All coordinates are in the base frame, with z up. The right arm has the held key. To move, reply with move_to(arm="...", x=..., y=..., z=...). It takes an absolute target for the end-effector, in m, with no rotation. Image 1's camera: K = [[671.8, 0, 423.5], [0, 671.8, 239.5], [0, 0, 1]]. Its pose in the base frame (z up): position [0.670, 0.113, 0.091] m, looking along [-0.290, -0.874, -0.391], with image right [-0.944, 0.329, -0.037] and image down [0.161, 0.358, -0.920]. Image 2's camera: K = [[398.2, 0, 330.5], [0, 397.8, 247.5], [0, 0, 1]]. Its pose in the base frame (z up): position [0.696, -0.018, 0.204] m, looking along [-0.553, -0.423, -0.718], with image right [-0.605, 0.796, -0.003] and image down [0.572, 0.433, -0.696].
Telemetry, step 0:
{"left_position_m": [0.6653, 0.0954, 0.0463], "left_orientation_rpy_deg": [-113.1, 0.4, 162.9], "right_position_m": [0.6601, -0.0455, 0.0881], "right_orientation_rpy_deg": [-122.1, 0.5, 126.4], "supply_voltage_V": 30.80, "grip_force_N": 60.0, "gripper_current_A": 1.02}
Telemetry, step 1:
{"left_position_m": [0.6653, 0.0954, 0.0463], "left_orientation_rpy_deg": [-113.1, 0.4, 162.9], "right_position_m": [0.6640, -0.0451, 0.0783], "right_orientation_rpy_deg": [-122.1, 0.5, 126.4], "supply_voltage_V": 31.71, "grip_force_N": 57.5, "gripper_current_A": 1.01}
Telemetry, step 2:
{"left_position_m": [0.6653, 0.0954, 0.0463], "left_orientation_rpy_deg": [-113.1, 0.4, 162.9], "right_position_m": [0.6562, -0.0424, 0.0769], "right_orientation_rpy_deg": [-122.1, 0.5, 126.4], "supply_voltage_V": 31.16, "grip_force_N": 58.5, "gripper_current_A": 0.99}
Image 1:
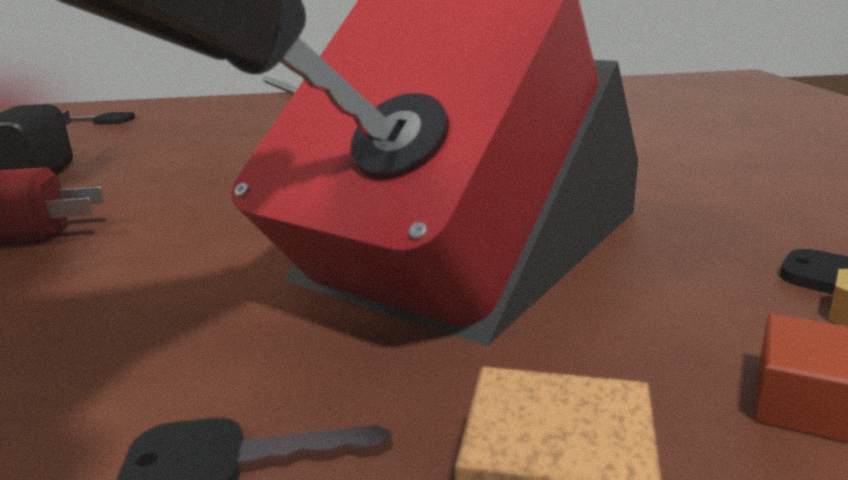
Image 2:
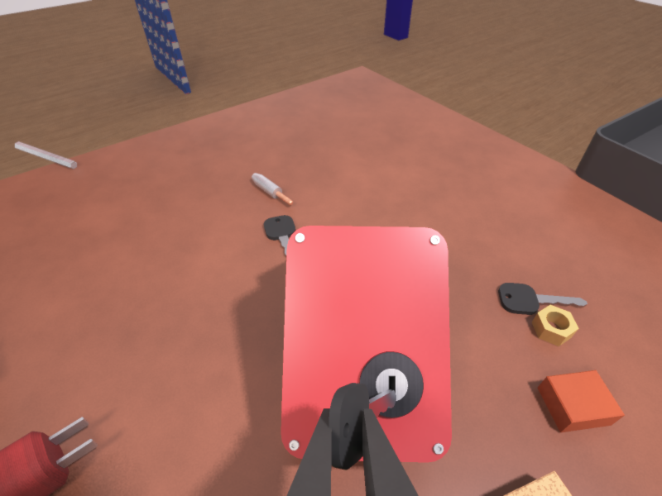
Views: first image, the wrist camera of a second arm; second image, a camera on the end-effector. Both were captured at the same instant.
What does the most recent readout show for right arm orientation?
[-122.1, 0.5, 126.4]
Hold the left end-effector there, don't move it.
move_to(arm="left", x=0.6653, y=0.0954, z=0.0463)
